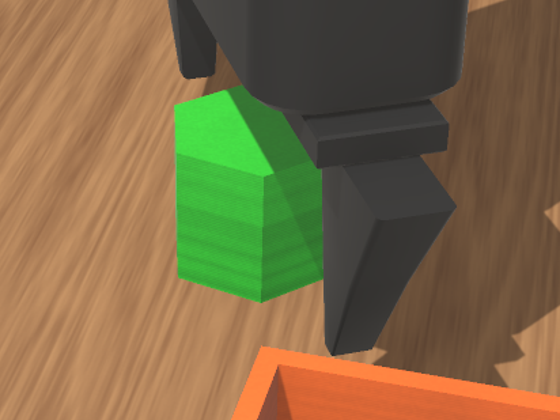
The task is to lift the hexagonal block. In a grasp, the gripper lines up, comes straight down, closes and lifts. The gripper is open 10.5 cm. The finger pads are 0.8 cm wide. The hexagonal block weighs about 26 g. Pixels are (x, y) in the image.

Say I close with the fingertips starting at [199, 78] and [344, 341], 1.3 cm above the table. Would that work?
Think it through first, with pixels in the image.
Way in: clear.
The fingers overlap it by 1.7 cm from their tips.
Width at the pads: 3.5 cm
Once gripped, the pads press on it about 10° from head-on.
Weight: about 26 g
Center of mass: [255, 189], 0.2 cm horizontally from the middle of where it's gripped
The pads can hold that.
Answer: Yes
